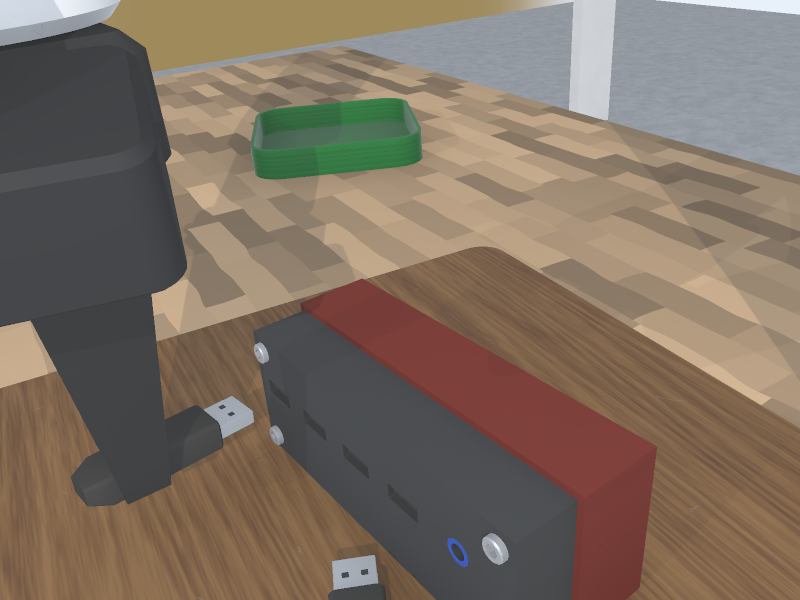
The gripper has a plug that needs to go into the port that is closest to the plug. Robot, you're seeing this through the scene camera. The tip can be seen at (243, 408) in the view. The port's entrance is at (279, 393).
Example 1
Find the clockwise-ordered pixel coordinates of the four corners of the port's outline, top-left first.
(268, 379), (288, 395), (290, 408), (271, 391)
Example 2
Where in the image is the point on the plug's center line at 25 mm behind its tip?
(171, 444)
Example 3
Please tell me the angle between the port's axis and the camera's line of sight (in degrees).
70.8
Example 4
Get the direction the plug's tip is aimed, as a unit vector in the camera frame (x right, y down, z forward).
[0.73, -0.34, 0.59]
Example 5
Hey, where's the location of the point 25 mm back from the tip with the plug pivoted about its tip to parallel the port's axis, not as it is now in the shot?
(168, 443)
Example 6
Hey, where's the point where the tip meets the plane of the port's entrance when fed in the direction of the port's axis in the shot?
(278, 392)
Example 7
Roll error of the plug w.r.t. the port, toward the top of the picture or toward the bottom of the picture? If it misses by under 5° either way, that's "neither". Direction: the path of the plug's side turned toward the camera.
neither
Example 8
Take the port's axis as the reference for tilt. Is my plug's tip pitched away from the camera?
Yes.
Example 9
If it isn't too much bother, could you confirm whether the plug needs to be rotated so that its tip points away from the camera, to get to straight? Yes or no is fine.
No
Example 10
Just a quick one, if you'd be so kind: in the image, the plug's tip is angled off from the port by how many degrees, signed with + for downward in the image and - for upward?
-2.0°
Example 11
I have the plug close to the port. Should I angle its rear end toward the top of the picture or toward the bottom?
Top
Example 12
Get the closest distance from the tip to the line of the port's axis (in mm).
0.7
